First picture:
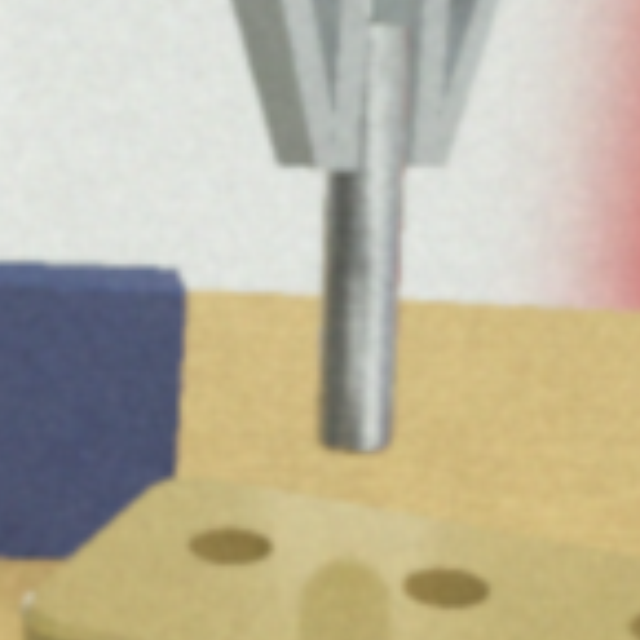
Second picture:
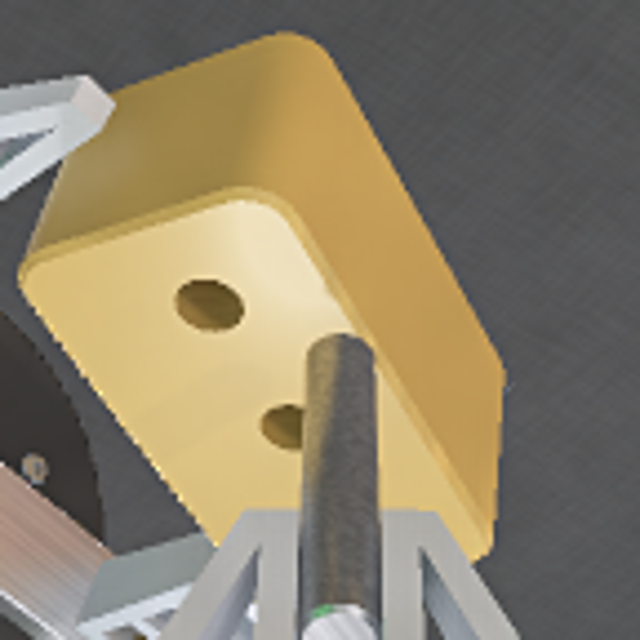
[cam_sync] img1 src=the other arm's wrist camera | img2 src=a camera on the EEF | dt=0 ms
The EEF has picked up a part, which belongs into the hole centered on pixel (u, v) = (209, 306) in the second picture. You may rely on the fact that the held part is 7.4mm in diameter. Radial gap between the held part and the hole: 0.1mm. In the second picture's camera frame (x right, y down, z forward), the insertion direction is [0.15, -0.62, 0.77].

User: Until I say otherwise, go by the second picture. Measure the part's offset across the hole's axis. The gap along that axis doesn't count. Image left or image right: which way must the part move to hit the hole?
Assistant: Image left
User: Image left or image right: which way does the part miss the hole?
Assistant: Image right
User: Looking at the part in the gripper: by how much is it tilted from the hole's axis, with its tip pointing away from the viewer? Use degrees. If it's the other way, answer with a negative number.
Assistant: 8
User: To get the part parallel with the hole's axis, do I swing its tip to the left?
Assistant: No
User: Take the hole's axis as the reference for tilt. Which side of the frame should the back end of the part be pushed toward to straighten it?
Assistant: Left
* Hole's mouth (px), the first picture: (230, 546)
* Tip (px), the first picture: (354, 446)
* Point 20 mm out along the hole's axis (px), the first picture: (235, 334)
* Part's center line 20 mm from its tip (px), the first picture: (362, 234)
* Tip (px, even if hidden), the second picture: (340, 358)
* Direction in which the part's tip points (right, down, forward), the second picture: [0.04, -0.53, 0.85]
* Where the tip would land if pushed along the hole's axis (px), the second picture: (347, 320)
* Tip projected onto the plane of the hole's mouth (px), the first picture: (351, 504)
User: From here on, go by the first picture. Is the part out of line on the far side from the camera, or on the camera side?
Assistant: On the far side from the camera, 10 mm.
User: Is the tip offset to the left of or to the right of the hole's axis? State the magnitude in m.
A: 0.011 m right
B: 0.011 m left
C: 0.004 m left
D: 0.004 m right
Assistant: A
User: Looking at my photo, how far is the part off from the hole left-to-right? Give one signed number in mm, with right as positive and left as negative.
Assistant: +11 mm
